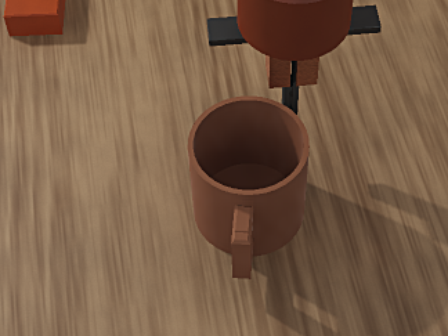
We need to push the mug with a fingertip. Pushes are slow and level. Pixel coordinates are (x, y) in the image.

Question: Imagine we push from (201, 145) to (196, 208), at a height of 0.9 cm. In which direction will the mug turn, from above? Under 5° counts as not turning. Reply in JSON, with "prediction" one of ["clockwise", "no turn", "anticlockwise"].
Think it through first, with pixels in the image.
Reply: In the image, it goes mostly down.
The center of mass is at (248, 189). Projected to the push's height, it's at (248, 208).
The push's line passes left of the center of mass.
Pushing down, left of the center of mass, turns it counterclockwise.
Answer: {"prediction": "anticlockwise"}
